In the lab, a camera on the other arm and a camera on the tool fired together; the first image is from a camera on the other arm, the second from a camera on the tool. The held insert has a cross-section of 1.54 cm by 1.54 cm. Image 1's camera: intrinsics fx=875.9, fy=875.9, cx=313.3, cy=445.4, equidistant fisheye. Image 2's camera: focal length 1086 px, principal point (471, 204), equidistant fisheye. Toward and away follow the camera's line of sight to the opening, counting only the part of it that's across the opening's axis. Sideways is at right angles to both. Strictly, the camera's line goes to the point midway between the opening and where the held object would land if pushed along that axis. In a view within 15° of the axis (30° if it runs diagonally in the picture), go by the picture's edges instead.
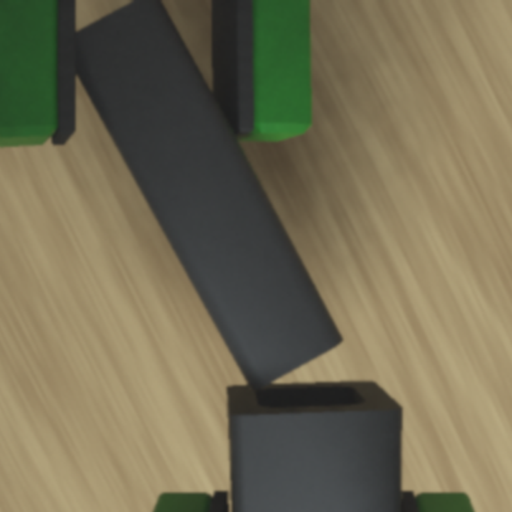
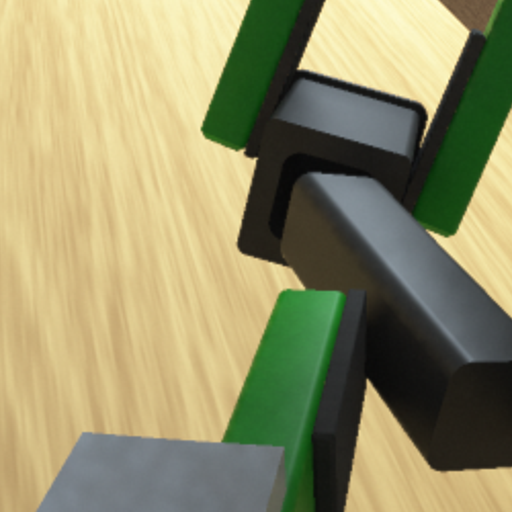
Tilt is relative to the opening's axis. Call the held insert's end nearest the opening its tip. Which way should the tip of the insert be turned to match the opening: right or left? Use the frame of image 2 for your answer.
Right

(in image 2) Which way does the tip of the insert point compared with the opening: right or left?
Left

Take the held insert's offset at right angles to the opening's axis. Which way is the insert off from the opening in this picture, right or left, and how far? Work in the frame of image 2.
Right, 2.3 mm

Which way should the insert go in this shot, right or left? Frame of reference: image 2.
It should go left.

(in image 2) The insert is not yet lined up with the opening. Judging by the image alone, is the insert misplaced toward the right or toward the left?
Toward the right

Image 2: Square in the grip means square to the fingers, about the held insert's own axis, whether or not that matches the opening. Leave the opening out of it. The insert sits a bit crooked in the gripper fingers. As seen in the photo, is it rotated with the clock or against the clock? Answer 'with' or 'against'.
with

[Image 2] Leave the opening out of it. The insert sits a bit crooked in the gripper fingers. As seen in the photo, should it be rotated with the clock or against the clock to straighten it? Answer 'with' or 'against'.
against

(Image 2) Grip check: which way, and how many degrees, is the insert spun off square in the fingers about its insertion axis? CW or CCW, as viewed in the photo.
CW 14.2°
